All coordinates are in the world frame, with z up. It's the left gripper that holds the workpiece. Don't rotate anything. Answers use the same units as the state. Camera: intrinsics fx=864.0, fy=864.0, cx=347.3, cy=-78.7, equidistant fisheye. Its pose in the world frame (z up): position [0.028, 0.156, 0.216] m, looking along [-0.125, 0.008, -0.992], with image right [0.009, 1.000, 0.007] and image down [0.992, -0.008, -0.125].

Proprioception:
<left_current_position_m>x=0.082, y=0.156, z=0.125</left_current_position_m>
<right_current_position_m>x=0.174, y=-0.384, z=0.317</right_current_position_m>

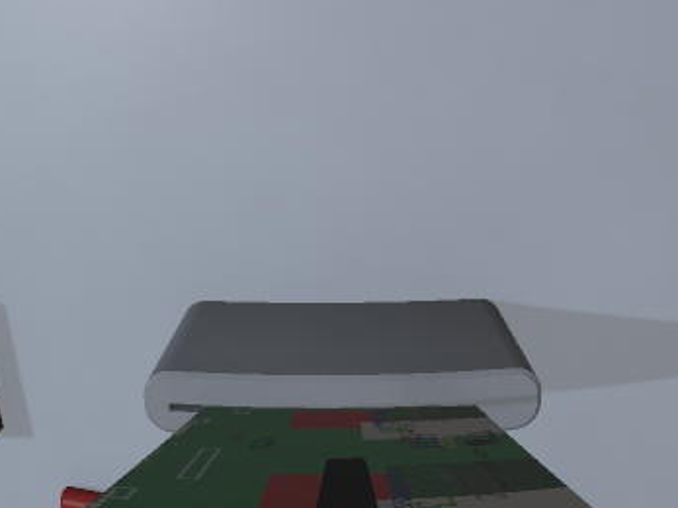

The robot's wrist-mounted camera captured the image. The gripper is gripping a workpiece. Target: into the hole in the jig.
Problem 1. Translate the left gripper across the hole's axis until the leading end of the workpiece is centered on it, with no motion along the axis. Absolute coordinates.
x=0.083, y=0.149, z=0.125
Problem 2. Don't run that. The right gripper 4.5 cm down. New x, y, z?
x=0.174, y=-0.384, z=0.272
